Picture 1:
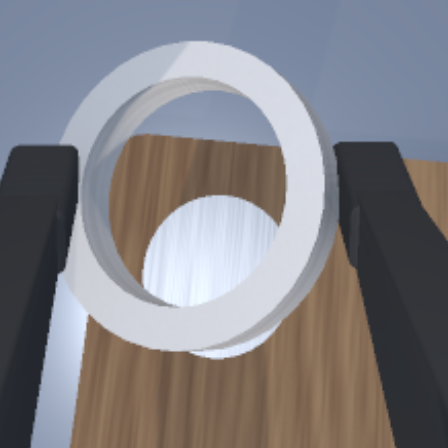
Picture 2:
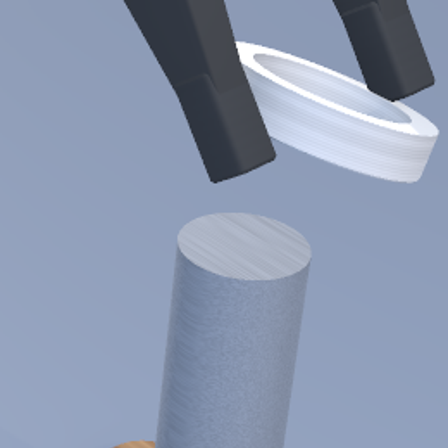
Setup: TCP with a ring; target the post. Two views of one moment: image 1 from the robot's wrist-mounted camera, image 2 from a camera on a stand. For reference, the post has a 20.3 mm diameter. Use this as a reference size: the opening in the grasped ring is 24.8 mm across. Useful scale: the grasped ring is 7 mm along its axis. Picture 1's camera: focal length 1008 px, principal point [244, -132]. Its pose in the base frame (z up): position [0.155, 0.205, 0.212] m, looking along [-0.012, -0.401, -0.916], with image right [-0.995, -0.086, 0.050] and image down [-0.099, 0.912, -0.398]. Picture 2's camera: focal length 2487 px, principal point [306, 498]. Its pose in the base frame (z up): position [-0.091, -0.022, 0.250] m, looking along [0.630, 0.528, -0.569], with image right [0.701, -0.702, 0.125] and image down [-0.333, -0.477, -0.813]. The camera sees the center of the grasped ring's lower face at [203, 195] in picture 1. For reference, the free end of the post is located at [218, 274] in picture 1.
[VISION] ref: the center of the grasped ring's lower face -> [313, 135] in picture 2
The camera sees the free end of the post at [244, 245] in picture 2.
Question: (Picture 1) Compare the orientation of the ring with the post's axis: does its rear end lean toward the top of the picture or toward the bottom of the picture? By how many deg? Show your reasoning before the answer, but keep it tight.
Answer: Leading end at [203, 195]
10 mm back along its center line: [171, 183]
If it were straight, that would be at [204, 186]
The difference has a component of 3.1 px toward the top of the picture
At about 9.52 px/mm, that's 3.1 / 9.52 = 0.3 mm
Its rear end leans asin(0.3 / 10) = 2° that way, so its leading end points toward the bottom of the picture
So: 2° up

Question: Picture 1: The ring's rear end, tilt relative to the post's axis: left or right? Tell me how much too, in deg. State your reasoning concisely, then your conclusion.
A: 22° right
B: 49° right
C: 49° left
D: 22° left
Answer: Leading end at [203, 195]
10 mm back along its center line: [171, 183]
If it were straight, that would be at [204, 186]
The difference has a component of 33.4 px left
At about 9.14 px/mm, that's 33.4 / 9.14 = 3.7 mm
Its rear end leans asin(3.7 / 10) = 22° that way, so its leading end points right
So: D

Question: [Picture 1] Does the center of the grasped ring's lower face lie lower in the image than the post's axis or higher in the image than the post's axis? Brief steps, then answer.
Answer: Leading end at [203, 195], post at [218, 274]
Gap along the axis ≈ 21.1 mm
Pushed straight on, it lands at [201, 210]
Its miss has a component of 63.6 px toward the top of the picture
Scale that way ≈ 7.83 px/mm
Offset = 63.6 / 7.83 = 8.1 mm
So: higher

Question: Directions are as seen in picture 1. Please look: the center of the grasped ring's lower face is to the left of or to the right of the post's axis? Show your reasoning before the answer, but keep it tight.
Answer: Leading end at [203, 195], post at [218, 274]
Gap along the axis ≈ 21.1 mm
Pushed straight on, it lands at [201, 210]
Its miss has a component of 17.8 px left
Scale that way ≈ 7.36 px/mm
Offset = 17.8 / 7.36 = 2.4 mm
So: left
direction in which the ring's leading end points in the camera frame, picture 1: [0.32, 0.41, 0.86]
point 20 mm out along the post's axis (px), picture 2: [259, 126]
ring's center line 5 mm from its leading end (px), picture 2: [326, 103]
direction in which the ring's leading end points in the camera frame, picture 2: [-0.37, 0.88, 0.30]
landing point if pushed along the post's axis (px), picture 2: [295, 262]

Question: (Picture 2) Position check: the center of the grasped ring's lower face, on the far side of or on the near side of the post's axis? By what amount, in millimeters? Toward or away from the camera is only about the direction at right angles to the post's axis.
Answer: 2.9 mm to the near side

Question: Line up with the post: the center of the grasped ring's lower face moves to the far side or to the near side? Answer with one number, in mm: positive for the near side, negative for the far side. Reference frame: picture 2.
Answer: -2.9
